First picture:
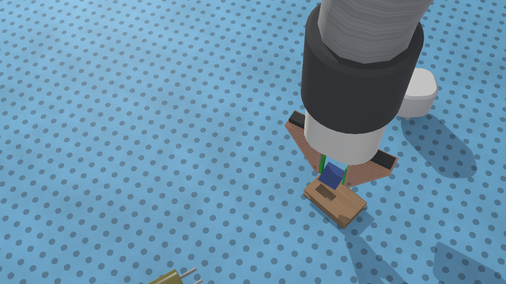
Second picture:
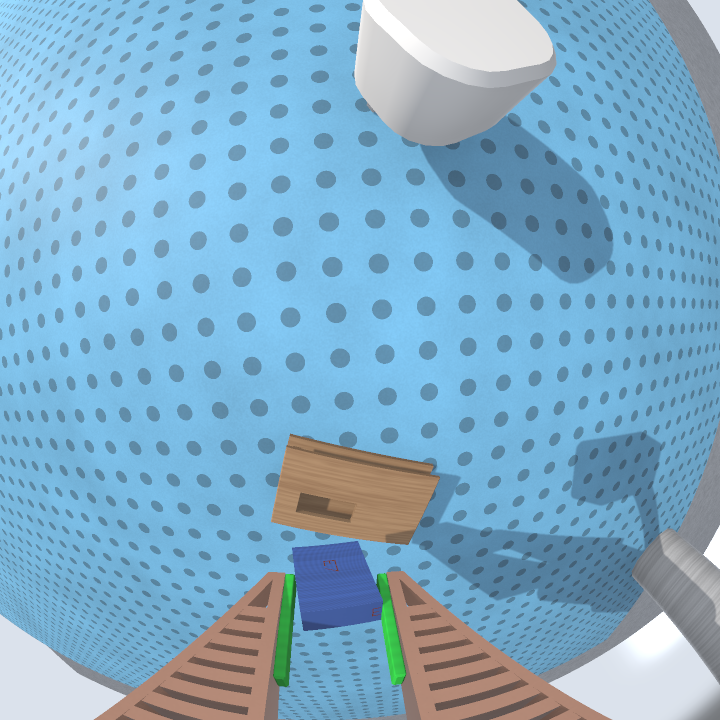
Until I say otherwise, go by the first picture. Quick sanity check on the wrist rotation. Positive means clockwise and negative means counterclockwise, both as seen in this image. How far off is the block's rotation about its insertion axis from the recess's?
-14°

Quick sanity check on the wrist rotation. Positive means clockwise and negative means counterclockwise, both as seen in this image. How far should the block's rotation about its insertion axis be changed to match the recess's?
14°

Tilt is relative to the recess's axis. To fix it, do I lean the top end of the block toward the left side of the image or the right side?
Left side

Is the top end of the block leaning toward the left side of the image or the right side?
Right side
